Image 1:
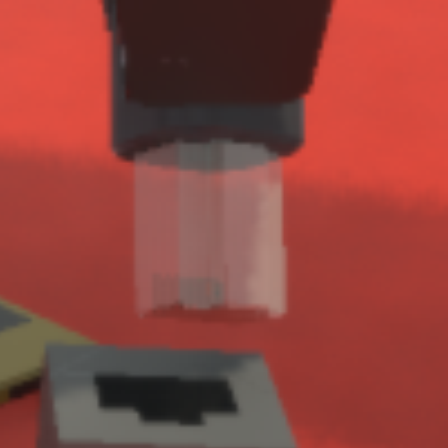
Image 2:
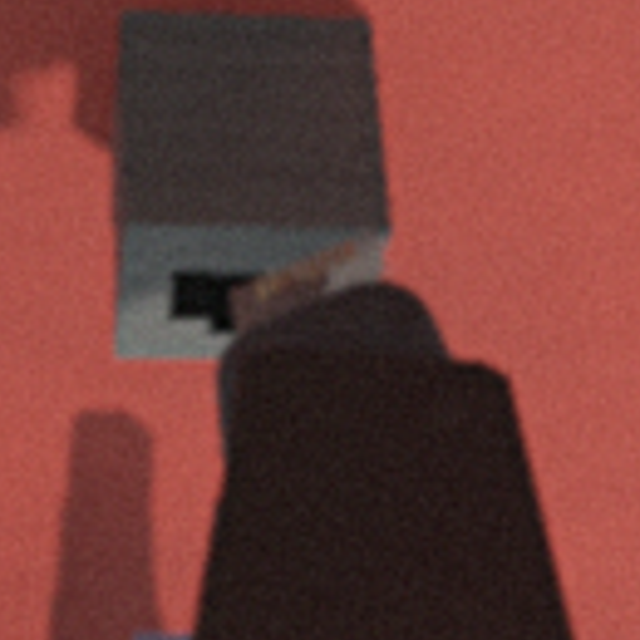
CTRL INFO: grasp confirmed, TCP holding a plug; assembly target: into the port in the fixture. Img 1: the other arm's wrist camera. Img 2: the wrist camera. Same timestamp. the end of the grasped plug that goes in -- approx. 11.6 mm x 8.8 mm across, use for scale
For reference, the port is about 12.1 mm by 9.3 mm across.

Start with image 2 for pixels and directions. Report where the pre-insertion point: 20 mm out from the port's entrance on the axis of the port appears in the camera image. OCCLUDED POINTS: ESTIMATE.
(261, 528)
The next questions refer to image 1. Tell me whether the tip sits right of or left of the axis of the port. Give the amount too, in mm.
3.1 mm right
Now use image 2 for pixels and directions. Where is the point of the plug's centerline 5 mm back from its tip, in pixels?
(327, 323)
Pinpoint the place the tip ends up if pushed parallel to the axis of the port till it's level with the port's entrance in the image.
(317, 245)
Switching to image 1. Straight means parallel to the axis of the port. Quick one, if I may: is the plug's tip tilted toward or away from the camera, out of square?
Toward
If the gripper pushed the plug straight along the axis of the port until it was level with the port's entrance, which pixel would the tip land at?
(205, 359)
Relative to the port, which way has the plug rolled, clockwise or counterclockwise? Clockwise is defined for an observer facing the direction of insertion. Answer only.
counterclockwise
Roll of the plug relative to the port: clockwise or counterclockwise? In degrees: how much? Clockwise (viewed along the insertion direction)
28° counterclockwise
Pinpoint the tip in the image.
(210, 315)
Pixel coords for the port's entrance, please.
(165, 394)
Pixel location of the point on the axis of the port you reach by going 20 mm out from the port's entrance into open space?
(188, 180)
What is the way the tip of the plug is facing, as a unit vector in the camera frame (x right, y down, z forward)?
[-0.01, 0.99, -0.15]
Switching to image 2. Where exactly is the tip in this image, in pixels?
(320, 294)
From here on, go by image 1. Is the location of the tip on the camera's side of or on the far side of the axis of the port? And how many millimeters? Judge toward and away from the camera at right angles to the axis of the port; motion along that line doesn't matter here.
8.1 mm to the far side
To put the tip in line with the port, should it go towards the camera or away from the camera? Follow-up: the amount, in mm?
8.1 mm towards
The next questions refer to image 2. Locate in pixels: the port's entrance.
(248, 297)
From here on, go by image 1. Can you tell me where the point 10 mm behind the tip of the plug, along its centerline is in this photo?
(208, 206)
